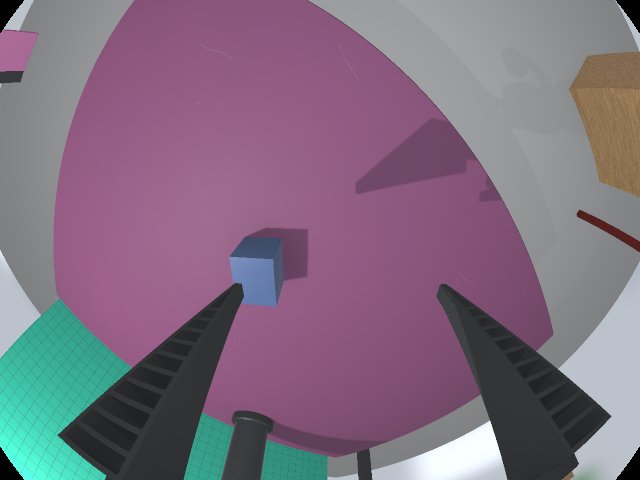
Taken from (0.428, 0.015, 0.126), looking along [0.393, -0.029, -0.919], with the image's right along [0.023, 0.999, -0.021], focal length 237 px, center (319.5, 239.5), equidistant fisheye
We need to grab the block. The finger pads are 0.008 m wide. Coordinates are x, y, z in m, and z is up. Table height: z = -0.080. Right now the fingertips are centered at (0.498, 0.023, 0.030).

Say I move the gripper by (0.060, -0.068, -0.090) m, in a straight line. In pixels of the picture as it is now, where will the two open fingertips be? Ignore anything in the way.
(218, 285) and (318, 290)

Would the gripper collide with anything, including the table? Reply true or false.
false
